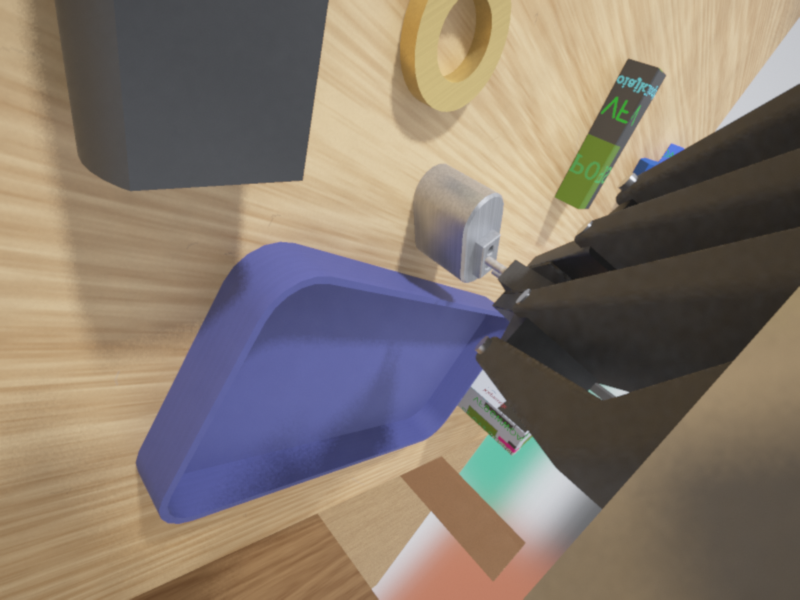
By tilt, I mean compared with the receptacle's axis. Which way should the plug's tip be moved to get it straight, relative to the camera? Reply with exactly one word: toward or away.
toward

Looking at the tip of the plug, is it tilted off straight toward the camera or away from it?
Away

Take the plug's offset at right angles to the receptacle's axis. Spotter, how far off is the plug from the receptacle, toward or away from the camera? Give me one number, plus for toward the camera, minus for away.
+7.2 mm

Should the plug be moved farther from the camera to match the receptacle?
Yes

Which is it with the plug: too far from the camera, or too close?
Too close to the camera, 7.2 mm.

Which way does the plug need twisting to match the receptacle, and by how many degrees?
Clockwise, 25°

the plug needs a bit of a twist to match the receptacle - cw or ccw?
cw

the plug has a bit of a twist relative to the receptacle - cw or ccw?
ccw

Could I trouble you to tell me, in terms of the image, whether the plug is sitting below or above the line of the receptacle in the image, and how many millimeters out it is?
Below, 2.3 mm

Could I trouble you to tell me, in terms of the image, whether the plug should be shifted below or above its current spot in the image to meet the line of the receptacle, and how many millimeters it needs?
Above, 2.3 mm
